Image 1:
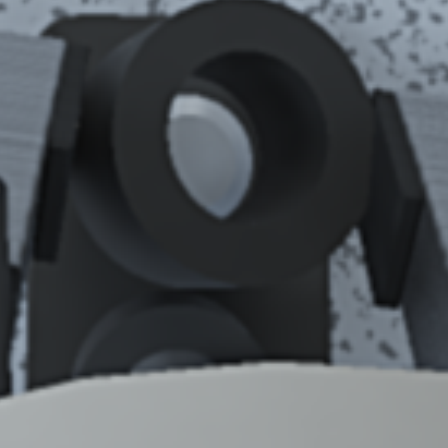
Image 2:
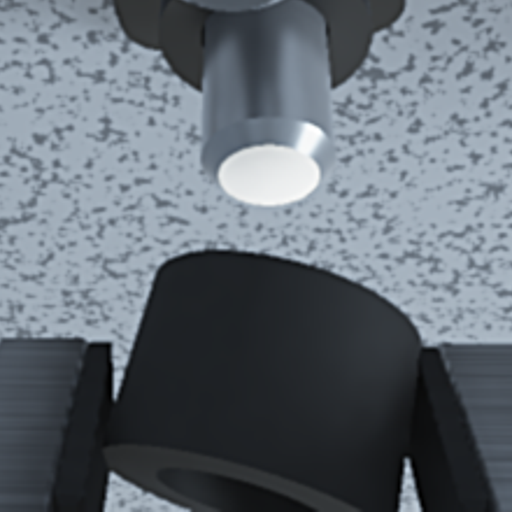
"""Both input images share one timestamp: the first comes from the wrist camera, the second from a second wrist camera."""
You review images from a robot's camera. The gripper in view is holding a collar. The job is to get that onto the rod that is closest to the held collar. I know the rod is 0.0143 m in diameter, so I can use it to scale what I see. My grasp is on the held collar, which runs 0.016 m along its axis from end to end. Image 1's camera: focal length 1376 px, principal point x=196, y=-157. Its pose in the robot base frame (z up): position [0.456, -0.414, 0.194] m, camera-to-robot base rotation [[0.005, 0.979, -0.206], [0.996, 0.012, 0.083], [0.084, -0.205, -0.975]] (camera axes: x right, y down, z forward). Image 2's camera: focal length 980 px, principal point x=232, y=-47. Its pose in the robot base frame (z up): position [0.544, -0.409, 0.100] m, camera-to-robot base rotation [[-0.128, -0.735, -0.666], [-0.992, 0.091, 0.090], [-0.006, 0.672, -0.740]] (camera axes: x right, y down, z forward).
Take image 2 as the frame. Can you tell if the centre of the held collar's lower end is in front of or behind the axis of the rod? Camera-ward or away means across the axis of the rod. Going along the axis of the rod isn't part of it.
behind

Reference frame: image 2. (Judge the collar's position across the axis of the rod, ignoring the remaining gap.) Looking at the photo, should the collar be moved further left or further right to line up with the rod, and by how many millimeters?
Further left, 1.2 mm

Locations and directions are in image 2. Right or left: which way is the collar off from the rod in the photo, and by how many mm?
Right, 1.2 mm

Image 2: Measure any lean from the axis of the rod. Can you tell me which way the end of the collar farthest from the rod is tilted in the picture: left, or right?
Left

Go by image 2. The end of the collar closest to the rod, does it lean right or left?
It leans right.

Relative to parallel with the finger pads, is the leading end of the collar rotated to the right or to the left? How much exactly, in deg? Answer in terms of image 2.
right, 14°

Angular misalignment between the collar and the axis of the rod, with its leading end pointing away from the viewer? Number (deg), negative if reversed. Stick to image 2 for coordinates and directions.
-8

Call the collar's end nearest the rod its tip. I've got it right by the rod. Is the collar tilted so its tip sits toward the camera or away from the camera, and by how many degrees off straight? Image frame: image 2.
Tip toward the camera, 8°
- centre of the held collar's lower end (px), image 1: x=188, y=153
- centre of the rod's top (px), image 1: x=188, y=162
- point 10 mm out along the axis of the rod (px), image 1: x=196, y=164
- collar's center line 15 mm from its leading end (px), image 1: x=244, y=137
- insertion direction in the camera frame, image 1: [-0.08, 0.21, 0.98]
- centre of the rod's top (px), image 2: x=268, y=176
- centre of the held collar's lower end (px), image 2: x=285, y=311
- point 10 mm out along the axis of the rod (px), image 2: x=271, y=264
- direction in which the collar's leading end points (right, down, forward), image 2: [0.25, -0.75, 0.61]
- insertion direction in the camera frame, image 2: [0.01, -0.67, 0.74]
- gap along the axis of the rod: 14.3 mm
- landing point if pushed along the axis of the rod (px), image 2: x=280, y=181
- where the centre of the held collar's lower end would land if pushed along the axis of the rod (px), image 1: x=178, y=151
